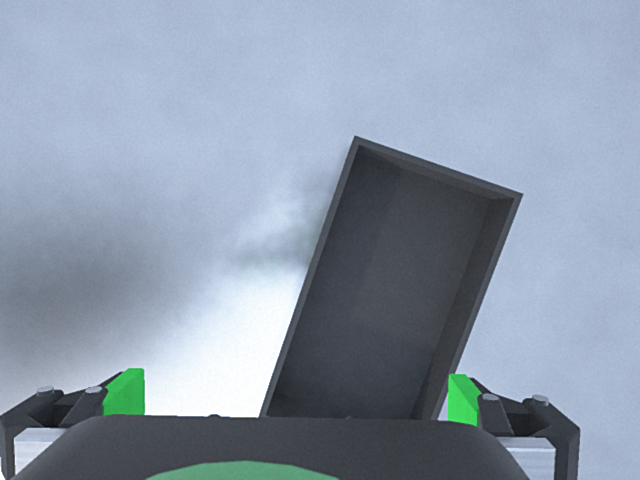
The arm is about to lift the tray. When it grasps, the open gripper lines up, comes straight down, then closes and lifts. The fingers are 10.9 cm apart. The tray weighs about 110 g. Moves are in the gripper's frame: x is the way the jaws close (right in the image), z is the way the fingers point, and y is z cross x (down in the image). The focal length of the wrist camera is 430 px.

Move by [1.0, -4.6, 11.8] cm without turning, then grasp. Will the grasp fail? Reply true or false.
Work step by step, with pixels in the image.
Open fingertips: [239, 239] and [413, 241]
Their height above the table: 1.6 cm
Way in: clear.
The fingers overlap it by 2.2 cm from their tips.
Width at the pads: 0.9 cm
Once gripped, the pads press on it head-on.
Weight: about 110 g
Center of mass: [381, 300], 5.4 cm horizontally from the middle of where it's gripped
The pads can hold that.
Answer: false

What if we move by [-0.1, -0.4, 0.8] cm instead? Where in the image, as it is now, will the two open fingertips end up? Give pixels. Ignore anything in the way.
[152, 371] and [439, 376]

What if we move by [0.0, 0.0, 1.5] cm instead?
[161, 374] and [436, 379]

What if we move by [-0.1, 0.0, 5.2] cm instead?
[188, 344] and [415, 348]
